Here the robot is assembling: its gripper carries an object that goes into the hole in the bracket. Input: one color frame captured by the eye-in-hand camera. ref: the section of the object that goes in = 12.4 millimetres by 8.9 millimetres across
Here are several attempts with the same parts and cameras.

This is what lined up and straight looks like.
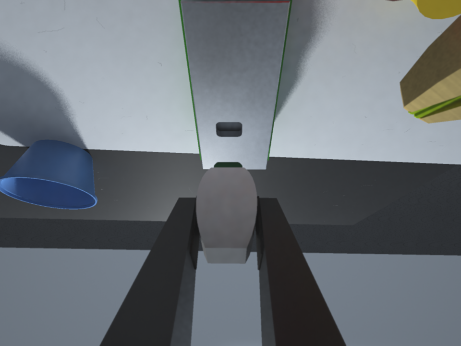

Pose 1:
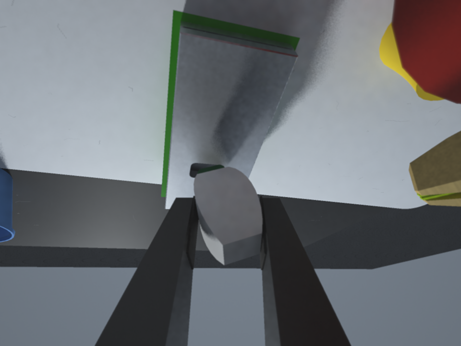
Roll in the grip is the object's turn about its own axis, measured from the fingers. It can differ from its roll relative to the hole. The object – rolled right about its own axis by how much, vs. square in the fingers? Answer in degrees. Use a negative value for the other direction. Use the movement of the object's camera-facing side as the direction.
-1
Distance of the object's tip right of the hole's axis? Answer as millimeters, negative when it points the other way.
3
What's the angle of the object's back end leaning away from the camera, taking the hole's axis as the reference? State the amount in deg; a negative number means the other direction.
-5
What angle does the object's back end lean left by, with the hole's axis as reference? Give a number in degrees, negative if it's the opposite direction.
-13
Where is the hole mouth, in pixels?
(204, 171)
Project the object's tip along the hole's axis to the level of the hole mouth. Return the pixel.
(210, 169)
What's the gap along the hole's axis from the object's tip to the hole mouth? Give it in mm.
2 mm
